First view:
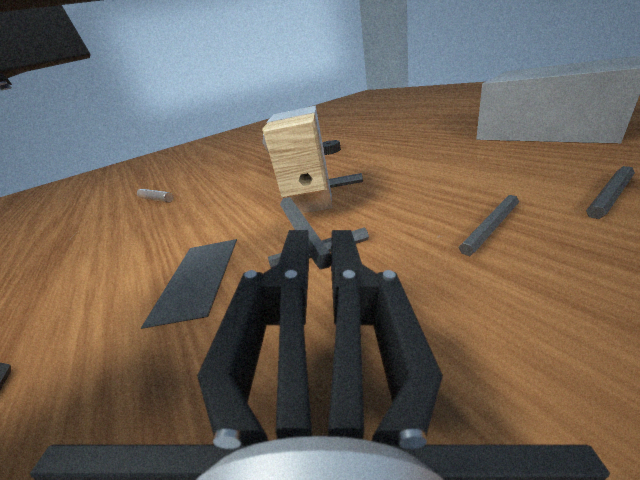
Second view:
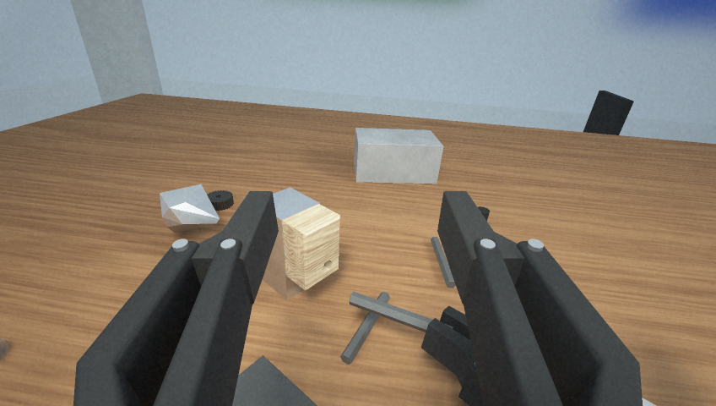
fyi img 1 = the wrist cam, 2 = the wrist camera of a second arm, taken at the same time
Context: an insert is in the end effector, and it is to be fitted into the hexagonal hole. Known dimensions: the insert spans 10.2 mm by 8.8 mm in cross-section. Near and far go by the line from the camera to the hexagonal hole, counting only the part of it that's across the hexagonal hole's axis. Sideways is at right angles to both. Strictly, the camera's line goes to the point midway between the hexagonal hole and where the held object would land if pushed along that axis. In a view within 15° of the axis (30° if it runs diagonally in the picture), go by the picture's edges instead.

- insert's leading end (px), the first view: [286, 203]
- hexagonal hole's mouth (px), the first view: [305, 179]
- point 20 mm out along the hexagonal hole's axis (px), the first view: [304, 189]
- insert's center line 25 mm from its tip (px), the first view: [296, 217]
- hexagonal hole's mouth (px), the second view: [327, 266]
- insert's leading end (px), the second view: [351, 297]
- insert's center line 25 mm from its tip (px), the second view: [382, 308]
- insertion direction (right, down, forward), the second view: [-0.74, -0.36, 0.56]
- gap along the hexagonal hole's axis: 39 mm
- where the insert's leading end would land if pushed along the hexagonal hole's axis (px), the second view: [316, 273]
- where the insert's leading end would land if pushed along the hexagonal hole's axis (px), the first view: [291, 183]

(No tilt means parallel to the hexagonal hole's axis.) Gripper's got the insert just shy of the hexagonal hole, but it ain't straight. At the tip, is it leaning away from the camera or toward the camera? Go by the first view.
Away

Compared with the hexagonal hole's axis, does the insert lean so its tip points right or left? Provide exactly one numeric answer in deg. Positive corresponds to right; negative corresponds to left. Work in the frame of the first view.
-19

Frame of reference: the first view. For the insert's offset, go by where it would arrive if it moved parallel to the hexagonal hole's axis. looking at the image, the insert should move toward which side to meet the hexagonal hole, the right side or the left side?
the right side

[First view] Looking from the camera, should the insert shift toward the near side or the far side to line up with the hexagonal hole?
Near side

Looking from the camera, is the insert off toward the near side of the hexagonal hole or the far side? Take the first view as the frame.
Far side

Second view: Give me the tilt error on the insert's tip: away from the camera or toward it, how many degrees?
Toward the camera, 14°

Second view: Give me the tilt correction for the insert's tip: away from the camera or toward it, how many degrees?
Away from the camera, 14°
